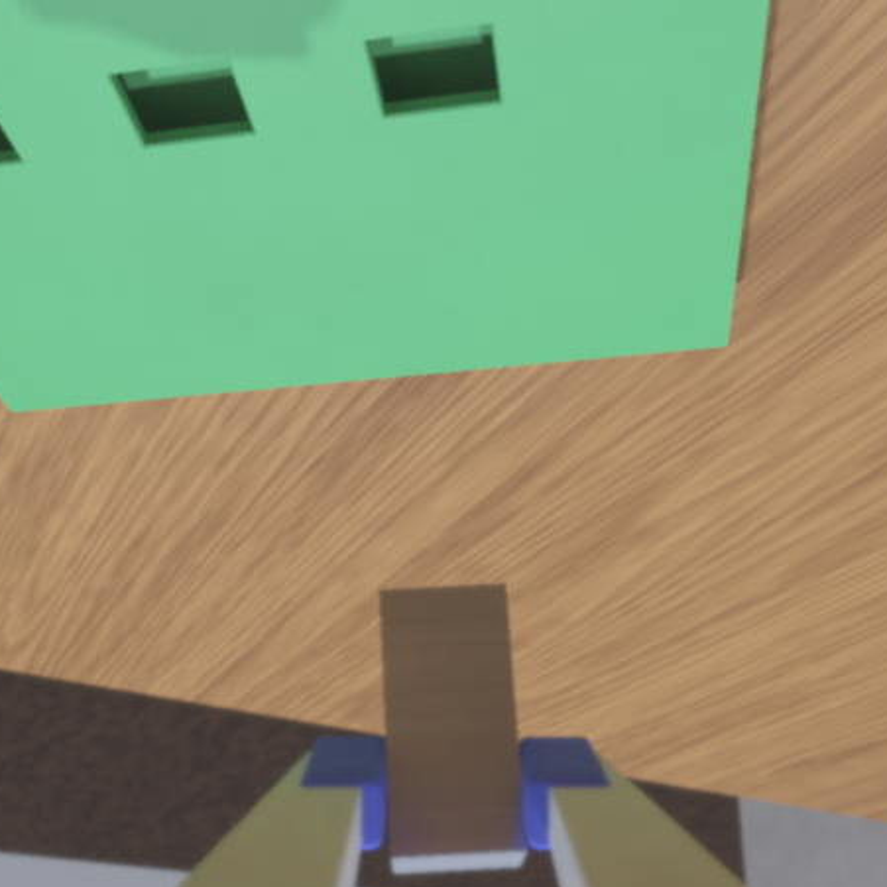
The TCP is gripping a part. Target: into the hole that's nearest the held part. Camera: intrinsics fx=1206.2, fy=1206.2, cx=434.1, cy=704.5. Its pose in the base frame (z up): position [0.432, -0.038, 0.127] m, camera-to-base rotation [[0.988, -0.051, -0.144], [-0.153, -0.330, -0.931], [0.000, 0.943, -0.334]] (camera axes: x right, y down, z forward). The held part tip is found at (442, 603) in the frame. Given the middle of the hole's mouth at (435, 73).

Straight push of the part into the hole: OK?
Not yet. Tilt the part's back end 3.1° to the left and 2.8° toward the viewer, pivoting on its tip. Roll it 8.8° anticlockwise, as seen from its back end. Shift the part 0.8 mm to the left and 6.3 mm toward the viewer. Then guide it straight in.
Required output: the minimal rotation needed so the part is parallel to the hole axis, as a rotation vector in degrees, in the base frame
[-3, -3, 0]
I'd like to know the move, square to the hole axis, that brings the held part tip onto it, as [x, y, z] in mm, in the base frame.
[0.1, 6.3, 0.0]
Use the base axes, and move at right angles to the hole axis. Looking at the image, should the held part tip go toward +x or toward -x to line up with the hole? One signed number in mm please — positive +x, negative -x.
0.1
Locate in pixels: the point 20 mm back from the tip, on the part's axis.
(452, 766)
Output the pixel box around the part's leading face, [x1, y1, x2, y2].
[378, 583, 506, 622]
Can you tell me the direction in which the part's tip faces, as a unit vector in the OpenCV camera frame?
[-0.06, -0.96, 0.29]
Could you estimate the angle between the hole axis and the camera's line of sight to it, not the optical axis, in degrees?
42.9
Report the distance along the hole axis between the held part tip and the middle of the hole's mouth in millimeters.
75.5 mm
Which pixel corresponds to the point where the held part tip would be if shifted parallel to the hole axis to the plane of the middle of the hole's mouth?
(441, 110)
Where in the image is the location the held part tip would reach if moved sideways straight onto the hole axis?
(435, 580)
